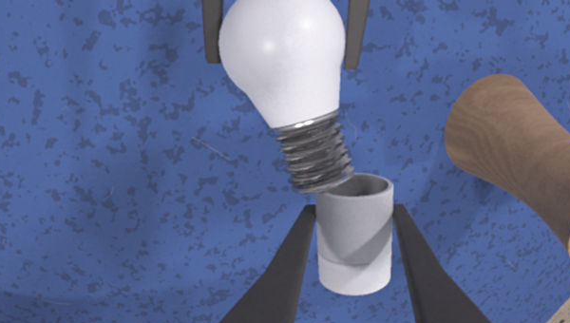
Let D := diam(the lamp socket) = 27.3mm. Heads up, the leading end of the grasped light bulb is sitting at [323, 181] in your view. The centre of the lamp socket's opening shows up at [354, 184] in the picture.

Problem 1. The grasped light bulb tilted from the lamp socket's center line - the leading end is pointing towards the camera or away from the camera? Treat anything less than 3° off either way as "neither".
neither

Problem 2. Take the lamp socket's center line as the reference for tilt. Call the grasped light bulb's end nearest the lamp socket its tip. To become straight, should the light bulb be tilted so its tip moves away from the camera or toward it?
It should be tilted so its tip moves away from the camera.

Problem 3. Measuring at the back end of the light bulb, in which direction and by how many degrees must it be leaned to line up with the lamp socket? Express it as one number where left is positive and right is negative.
-13.6°

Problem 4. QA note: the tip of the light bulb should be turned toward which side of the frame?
Left

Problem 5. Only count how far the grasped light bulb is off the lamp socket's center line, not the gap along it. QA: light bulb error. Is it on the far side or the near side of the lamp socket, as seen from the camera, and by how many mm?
Near side, 4.7 mm

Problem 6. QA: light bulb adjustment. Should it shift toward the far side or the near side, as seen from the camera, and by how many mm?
Far side, 4.7 mm

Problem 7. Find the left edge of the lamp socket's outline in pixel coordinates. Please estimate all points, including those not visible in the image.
[319, 185]

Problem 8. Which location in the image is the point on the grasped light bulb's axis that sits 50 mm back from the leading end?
[285, 53]

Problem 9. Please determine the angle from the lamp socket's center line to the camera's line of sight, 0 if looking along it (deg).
71.2°

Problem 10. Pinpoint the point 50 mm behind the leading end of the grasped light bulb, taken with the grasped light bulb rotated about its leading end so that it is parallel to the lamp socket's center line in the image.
[318, 48]

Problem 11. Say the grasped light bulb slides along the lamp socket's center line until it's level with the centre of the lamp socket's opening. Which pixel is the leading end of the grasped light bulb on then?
[323, 189]
